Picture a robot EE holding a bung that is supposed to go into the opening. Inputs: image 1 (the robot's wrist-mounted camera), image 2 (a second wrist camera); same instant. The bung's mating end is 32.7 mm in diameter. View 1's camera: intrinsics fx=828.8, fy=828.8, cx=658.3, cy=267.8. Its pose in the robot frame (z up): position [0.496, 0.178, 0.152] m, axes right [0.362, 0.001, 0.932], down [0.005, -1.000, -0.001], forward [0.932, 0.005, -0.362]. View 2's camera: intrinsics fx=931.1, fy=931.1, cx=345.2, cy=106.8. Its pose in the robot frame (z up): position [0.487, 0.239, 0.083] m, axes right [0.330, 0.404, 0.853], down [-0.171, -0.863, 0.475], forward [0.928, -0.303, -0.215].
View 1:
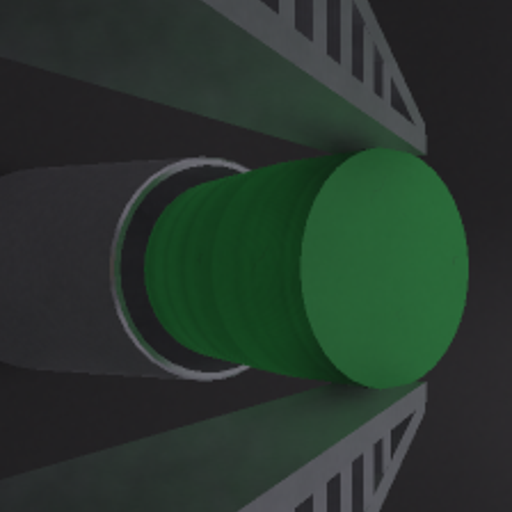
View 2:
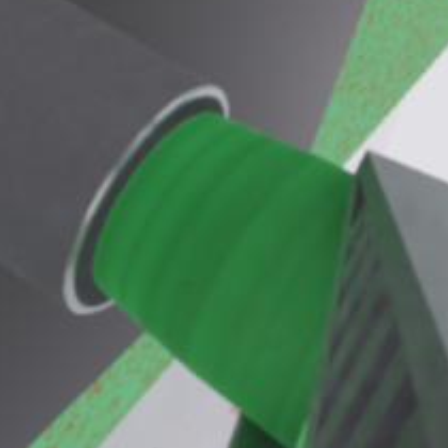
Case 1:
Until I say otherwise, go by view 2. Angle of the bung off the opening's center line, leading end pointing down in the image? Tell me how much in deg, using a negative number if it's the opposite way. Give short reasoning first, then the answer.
Leading end at (163, 201)
20 mm back along its center line: (283, 278)
If it were straight, that would be at (285, 276)
The difference has a component of 2.4 px down in the image
At about 7.69 px/mm, that's 2.4 / 7.69 = 0.3 mm
Its back end leans asin(0.3 / 20) = 1° that way, so its leading end points up in the image
Final answer: -1
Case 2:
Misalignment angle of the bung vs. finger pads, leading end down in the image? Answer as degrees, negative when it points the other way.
0
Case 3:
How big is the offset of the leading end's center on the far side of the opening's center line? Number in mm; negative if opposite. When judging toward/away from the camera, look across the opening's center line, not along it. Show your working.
View 2: leading end at (163, 201), opening at (155, 201)
View 1: leading end at (229, 269), opening at (220, 268)
Let g be the gap along the axis, d the offset away from view 2's camera, and s the offset downward in view 2
s ≈ -0.5 mm
In view 2 it looks 1.0 mm out along the axis: 0.94 g + 0.33 d = 1.0
In view 1 it looks 0.1 mm across the axis (down is positive): 0.49 d + 0.87 s = 0.1
Solving: g = 0.7 mm, d = 1.1 mm
Final answer: 1.1
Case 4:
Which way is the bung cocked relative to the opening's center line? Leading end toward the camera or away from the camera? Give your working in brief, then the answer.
Leading end at (163, 201)
20 mm back along its center line: (283, 278)
If it were straight, that would be at (285, 276)
The difference has a component of 0.9 px toward the camera
At about 1.37 px/mm, that's 0.9 / 1.37 = 0.7 mm
Its back end leans asin(0.7 / 20) = 2° that way, so its leading end points away from the camera
Final answer: away
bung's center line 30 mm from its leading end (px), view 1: (375, 268)
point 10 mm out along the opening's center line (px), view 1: (267, 268)
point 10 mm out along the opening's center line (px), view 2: (215, 238)
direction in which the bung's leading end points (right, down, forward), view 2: [-0.84, -0.48, 0.25]
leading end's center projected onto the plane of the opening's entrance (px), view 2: (159, 199)
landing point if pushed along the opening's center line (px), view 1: (226, 269)
